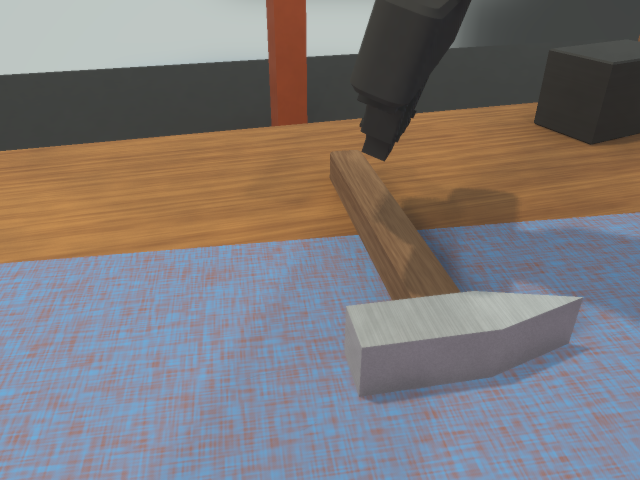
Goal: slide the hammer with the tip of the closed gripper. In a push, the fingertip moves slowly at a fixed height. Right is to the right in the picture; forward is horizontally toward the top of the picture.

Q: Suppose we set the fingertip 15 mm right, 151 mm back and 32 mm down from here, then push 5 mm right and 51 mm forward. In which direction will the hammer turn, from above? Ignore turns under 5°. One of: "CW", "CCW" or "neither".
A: neither

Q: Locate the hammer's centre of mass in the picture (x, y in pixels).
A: (436, 320)
